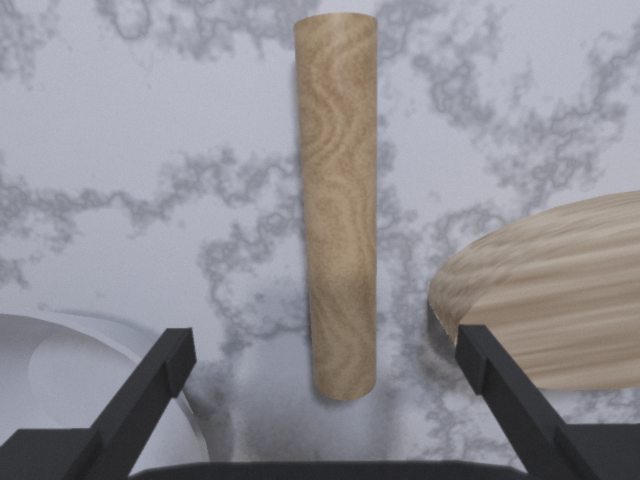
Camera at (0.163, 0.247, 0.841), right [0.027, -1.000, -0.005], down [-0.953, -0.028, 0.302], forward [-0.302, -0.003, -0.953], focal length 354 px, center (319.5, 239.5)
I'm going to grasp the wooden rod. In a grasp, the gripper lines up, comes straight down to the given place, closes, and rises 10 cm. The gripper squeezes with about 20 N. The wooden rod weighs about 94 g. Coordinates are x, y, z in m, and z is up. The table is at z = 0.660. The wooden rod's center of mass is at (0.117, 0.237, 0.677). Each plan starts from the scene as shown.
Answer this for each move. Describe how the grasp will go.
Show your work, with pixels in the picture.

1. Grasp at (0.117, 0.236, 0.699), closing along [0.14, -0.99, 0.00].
Open fingertips: (245, 253) and (448, 231)
Their height above the table: 0.039 m
Way in: clear.
Between the pads: nothing. They close 0.004 m short of it.
Answer: The fingers miss it, and close on air.

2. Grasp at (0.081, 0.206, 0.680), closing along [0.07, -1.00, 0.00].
Open fingertips: (314, 304) and (485, 297)
Their height above the table: 0.020 m
Way in: a finger hits the oval block at (508, 335).
Answer: A finger hits the oval block on the way in.

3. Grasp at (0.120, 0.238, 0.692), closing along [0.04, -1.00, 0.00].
Open fingertips: (243, 233) and (439, 230)
Their height above the table: 0.032 m
Way in: clear.
The fingers overlap it by 0.003 m from their tips.
They meet a corner or a slope.
That's too steep for friction to hold.
Answer: It slips out of the fingers as they lift.

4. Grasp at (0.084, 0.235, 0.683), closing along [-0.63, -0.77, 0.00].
Open fingertips: (275, 241) and (405, 345)
Their height above the table: 0.023 m
Way in: clear.
The fingers overlap it by 0.011 m from their tips.
They meet a corner or a slope.
That's too steep for friction to hold.
Answer: It slips out of the fingers as they lift.

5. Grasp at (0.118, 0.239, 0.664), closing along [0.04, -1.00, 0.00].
Open fingertips: (253, 222) and (420, 219)
Their height above the table: 0.004 m
Way in: clear.
The fingers overlap it by 0.030 m from their tips.
Width at the pads: 0.034 m
Once gripped, the pads press on it head-on.
Weight: about 94 g
Center of mass: (340, 228), 0.000 m horizontally from the middle of where it's gripped
The pads can hold that.
Answer: It's held firmly, and lifts cleanly.

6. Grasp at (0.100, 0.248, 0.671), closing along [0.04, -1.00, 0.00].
Open fingertips: (232, 258) and (400, 256)
Their height above the table: 0.011 m
Way in: clear.
The fingers overlap it by 0.023 m from their tips.
Width at the pads: 0.033 m
Once gripped, the pads press on it head-on.
Weight: about 94 g
Center of mass: (340, 228), 0.017 m horizontally from the middle of where it's gripped
The pads can hold that.
Answer: It's held firmly, and lifts cleanly.

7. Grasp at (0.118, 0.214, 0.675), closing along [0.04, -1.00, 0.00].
Open fingertips: (298, 228) and (476, 226)
Their height above the table: 0.015 m
Way in: clear.
The fingers overlap it by 0.019 m from their tips.
Width at the pads: 0.033 m
Once gripped, the pads press on it head-on.
Weight: about 94 g
Center of mass: (340, 228), 0.001 m horizontally from the middle of where it's gripped
The pads can hold that.
Answer: It's held firmly, and lifts cleanly.

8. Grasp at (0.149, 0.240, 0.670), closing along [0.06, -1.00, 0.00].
Open fingertips: (246, 162) and (429, 157)
Their height above the table: 0.010 m
Way in: clear.
The fingers overlap it by 0.024 m from their tips.
Width at the pads: 0.033 m
Once gripped, the pads press on it head-on.
Weight: about 94 g
Center of mass: (340, 228), 0.031 m horizontally from the middle of where it's gripped
The pads can hold that.
Answer: It's held firmly, and lifts cleanly.
